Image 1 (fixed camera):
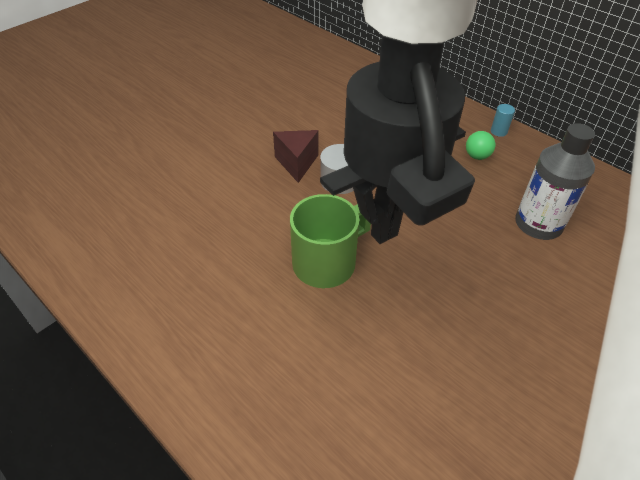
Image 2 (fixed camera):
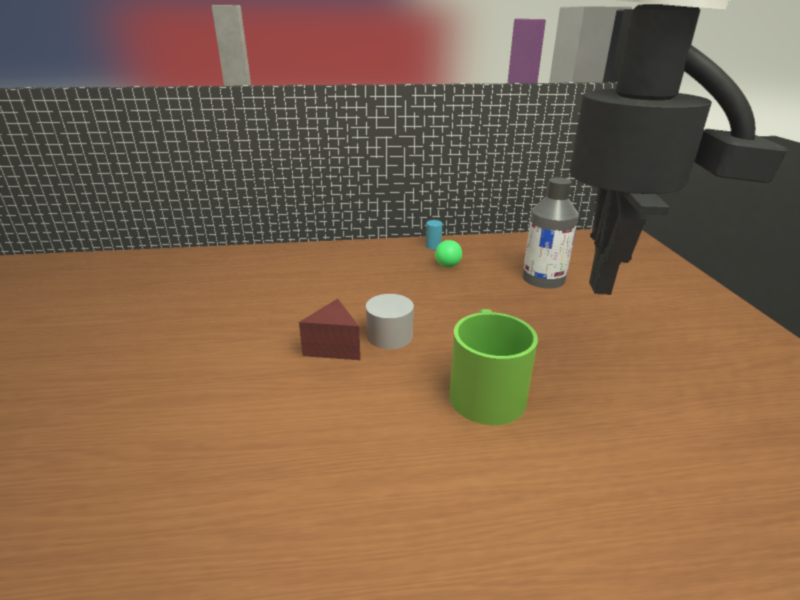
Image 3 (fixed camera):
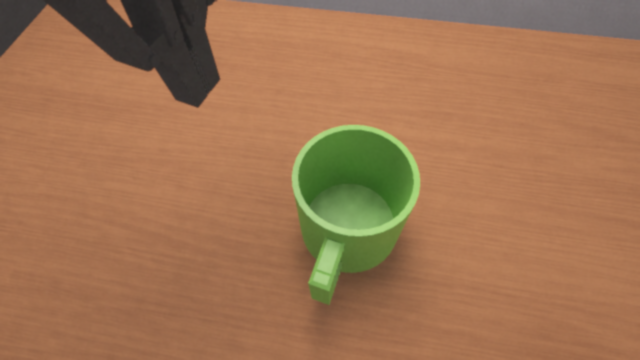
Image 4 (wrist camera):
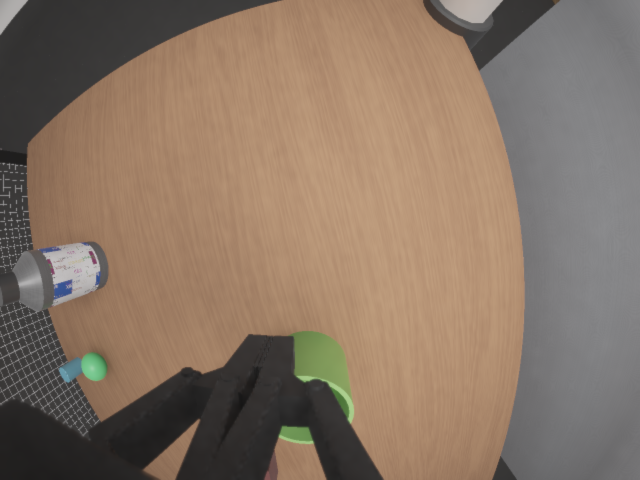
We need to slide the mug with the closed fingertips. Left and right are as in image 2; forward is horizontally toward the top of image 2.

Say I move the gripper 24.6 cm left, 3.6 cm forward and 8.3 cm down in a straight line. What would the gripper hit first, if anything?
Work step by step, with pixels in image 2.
Path of the gripper's tip: [599, 288] to [326, 342]
Height above the table: 12.3 cm to 4.0 cm
Nothing is in the way.
Answer: Nothing
